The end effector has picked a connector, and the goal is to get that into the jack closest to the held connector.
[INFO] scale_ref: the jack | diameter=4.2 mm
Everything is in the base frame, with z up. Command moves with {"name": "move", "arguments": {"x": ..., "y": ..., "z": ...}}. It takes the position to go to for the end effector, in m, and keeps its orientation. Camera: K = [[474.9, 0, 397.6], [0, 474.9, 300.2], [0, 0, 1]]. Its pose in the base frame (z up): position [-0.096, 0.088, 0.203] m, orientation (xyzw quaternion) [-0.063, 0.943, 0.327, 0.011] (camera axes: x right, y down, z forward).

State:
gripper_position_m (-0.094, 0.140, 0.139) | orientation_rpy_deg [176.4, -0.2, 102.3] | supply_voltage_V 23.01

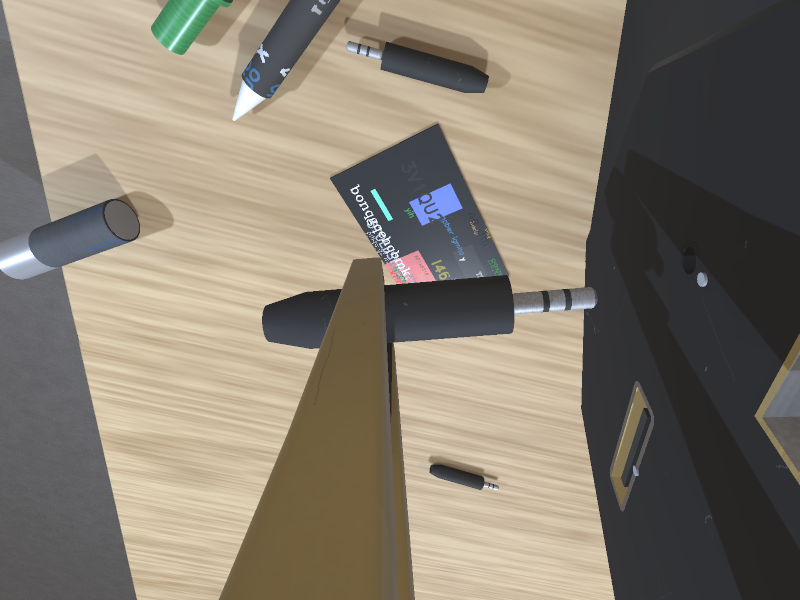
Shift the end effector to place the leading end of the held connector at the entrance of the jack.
{"name": "move", "arguments": {"x": -0.105, "y": 0.131, "z": 0.140}}
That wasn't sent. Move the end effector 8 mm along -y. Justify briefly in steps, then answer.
Now at (-0.094, 0.140, 0.139)
Move by (0.000, -0.008, 0.000)
x: -0.094 + 0.000 = -0.094
y: 0.140 - 0.008 = 0.132
z: 0.139 + 0.000 = 0.139
Answer: {"name": "move", "arguments": {"x": -0.094, "y": 0.132, "z": 0.139}}
